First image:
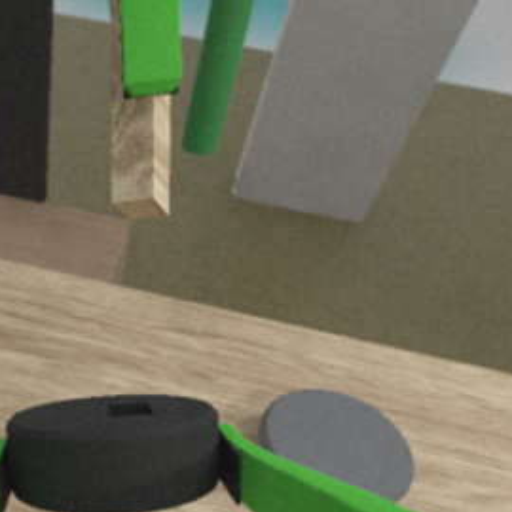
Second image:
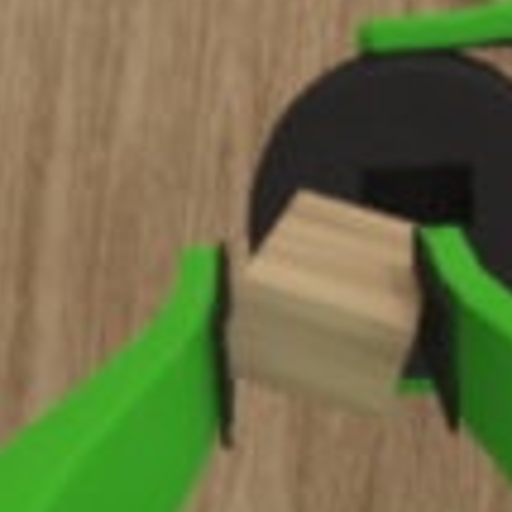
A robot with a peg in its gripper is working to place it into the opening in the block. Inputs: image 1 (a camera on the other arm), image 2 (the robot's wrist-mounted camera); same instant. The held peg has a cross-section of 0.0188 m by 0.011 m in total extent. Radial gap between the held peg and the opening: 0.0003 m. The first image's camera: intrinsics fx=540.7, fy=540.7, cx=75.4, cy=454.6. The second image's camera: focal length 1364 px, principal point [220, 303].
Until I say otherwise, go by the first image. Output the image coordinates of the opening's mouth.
[129, 409]

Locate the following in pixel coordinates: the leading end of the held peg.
[141, 209]

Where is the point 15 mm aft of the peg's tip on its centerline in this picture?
[141, 149]

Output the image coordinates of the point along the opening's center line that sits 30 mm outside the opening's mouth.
[124, 298]

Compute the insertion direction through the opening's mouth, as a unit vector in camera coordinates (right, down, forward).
[0.07, 0.97, 0.25]

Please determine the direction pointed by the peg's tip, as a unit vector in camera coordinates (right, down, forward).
[0.02, 0.98, 0.18]

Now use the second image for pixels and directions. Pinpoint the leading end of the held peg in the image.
[354, 247]

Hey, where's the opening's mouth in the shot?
[416, 197]

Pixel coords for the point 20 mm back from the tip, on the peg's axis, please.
[339, 284]

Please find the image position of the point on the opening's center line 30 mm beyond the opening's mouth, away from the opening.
[422, 243]

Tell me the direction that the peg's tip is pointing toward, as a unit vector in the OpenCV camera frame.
[0.18, -0.27, 0.95]

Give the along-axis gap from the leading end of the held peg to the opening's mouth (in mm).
53.5

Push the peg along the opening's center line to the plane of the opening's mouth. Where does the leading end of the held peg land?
[358, 165]

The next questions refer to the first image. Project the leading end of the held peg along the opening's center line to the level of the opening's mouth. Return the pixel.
[149, 402]

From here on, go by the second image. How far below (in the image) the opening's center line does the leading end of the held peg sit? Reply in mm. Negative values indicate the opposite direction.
-5.7

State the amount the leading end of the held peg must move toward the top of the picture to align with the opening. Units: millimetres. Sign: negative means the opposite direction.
-5.7

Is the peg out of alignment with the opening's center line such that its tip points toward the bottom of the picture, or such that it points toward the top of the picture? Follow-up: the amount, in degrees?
2 degrees down

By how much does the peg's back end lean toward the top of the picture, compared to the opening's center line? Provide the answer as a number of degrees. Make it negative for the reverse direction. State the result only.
2

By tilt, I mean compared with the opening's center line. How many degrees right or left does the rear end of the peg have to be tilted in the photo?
4° right.

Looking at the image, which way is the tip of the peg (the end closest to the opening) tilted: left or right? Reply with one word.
right

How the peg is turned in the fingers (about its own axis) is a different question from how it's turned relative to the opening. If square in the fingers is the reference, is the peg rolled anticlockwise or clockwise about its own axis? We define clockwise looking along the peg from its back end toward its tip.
Clockwise

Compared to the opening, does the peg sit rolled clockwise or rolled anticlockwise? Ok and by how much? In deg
20 degrees clockwise

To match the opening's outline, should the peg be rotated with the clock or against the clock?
against

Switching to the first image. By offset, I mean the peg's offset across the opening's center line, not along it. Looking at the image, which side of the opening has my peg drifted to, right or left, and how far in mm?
Right, 5.7 mm

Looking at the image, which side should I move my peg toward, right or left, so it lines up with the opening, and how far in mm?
Left, 5.7 mm
